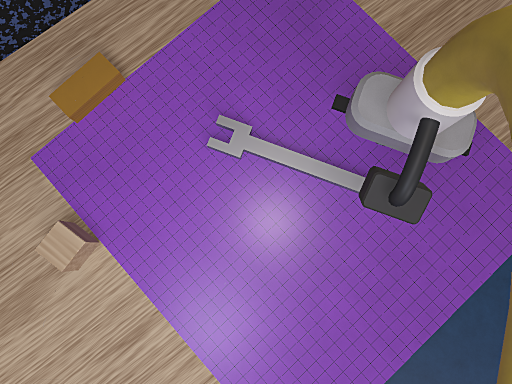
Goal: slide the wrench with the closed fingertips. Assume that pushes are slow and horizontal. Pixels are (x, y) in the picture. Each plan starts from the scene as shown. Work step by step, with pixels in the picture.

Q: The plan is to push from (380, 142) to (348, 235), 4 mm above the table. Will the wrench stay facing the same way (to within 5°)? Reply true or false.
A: Center of mass: (292, 160)
Looking along the push, its line passes 85 mm left of the center of mass.
Pushing on the left turns it clockwise.
Answer: false

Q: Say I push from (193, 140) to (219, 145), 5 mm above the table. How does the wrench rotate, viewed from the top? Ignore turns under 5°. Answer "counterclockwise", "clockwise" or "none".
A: Center of mass: (292, 160)
Looking along the push, its line passes 1 mm left of the center of mass.
That leaves almost no lever to turn it.
Answer: none

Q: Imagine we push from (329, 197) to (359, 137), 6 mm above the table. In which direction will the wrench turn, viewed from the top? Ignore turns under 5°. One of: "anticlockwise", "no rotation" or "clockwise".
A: Center of mass: (292, 160)
Looking along the push, its line passes 55 mm right of the center of mass.
Pushing on the right turns it counterclockwise.
Answer: anticlockwise

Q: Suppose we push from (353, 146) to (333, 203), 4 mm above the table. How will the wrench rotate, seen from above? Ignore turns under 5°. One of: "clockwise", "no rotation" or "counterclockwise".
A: Center of mass: (292, 160)
Looking along the push, its line passes 58 mm left of the center of mass.
Pushing on the left turns it clockwise.
Answer: clockwise

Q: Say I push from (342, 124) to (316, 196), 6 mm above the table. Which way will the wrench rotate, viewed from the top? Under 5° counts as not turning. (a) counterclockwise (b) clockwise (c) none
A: Center of mass: (292, 160)
Looking along the push, its line passes 39 mm left of the center of mass.
Pushing on the left turns it clockwise.
Answer: b
